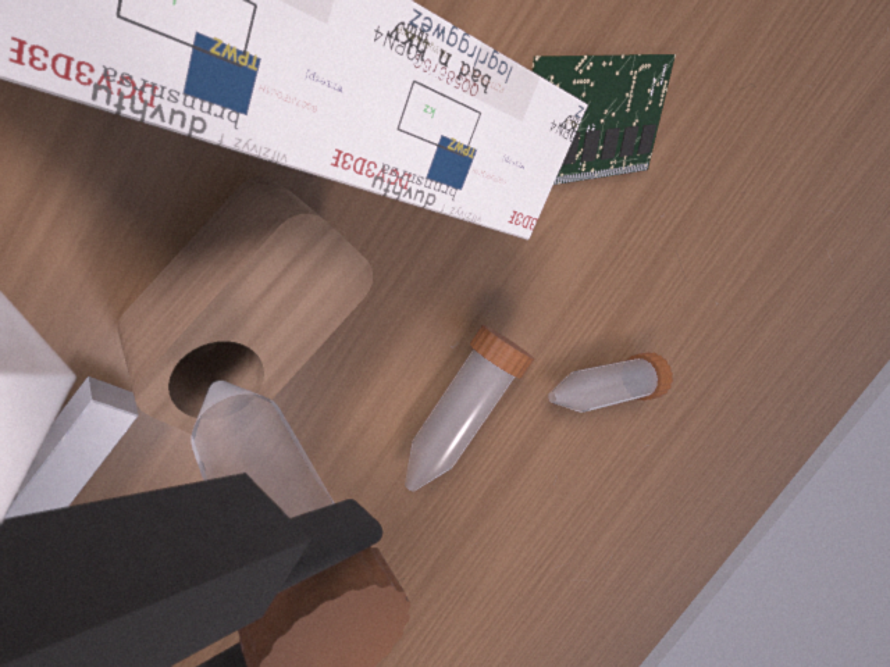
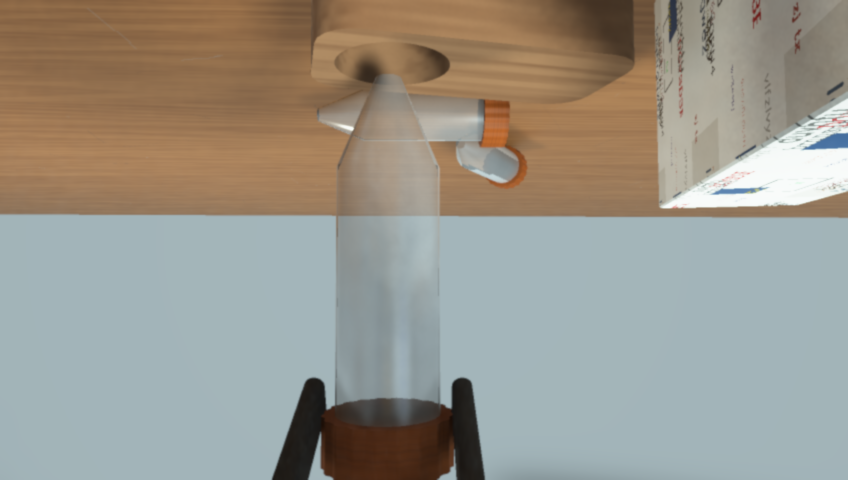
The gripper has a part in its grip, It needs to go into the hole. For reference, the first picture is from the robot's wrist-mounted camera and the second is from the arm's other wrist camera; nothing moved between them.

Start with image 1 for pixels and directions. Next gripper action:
It's lined up and straight, so guide it straight in.
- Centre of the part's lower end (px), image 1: [219, 389]
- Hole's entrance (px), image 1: [218, 381]
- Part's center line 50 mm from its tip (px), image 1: [265, 488]
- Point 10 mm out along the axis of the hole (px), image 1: [225, 397]
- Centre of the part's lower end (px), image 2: [388, 78]
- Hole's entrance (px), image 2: [392, 65]
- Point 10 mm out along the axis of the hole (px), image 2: [392, 103]
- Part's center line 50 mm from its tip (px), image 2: [388, 267]
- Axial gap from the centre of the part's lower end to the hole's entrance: 0.3 cm
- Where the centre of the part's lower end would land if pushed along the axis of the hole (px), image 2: [388, 66]
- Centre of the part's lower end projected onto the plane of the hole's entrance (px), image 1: [217, 384]
